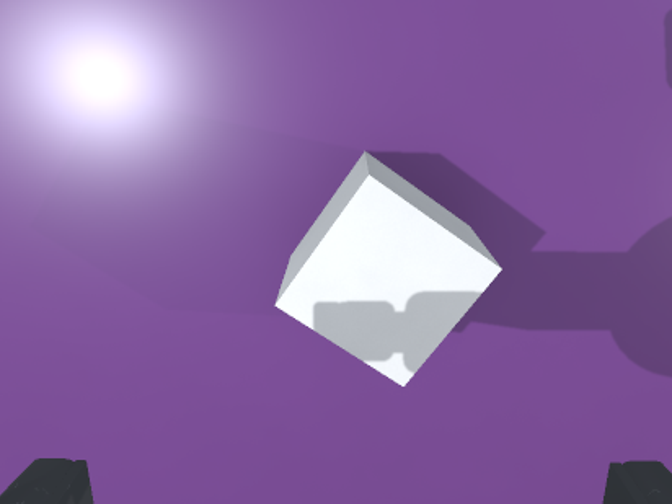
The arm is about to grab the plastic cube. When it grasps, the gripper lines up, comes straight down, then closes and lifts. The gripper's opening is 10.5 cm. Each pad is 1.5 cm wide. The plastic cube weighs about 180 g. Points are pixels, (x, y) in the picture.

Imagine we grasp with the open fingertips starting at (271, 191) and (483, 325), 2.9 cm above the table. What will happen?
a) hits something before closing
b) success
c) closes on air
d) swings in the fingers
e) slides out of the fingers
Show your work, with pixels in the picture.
Way in: clear.
The fingers overlap it by 2.9 cm from their tips.
Width at the pads: 5.8 cm
Once gripped, the pads press on it head-on.
Weight: about 180 g
Center of mass: (383, 261), 0.1 cm horizontally from the middle of where it's gripped
The pads can hold that.
Answer: b
